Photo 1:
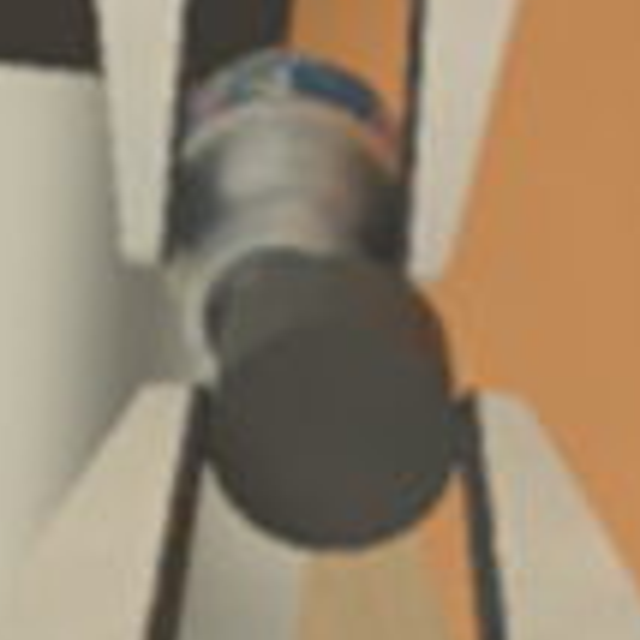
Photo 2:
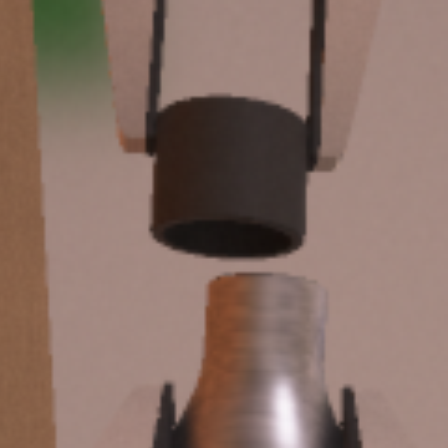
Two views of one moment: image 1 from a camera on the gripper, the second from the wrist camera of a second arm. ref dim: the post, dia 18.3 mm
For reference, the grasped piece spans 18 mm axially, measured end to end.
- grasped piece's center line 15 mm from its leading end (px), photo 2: (232, 146)
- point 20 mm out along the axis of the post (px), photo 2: (274, 161)
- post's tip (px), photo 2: (267, 286)
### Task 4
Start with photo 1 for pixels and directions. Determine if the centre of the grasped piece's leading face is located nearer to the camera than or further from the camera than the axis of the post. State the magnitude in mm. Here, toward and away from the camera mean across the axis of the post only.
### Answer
further, 1.0 mm
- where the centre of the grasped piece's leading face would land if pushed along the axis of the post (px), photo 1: (335, 338)
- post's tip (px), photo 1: (274, 324)
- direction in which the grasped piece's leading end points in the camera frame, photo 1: [-0.08, -0.42, 0.90]
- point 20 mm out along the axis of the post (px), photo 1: (265, 399)
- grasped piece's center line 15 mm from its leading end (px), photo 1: (334, 426)
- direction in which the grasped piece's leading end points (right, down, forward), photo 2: [-0.03, 0.99, -0.14]
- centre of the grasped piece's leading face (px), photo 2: (227, 239)
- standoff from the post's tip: 7.3 mm
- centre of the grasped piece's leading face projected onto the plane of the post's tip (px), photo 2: (225, 285)
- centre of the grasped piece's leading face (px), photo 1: (334, 364)
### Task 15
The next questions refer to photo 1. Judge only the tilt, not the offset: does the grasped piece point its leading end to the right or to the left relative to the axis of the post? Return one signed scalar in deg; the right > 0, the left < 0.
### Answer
-1
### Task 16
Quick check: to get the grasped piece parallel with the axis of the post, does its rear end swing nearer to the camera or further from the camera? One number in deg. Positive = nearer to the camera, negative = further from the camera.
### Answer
1
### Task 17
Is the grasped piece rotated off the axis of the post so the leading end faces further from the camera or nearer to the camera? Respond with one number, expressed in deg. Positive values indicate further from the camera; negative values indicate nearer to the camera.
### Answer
-1
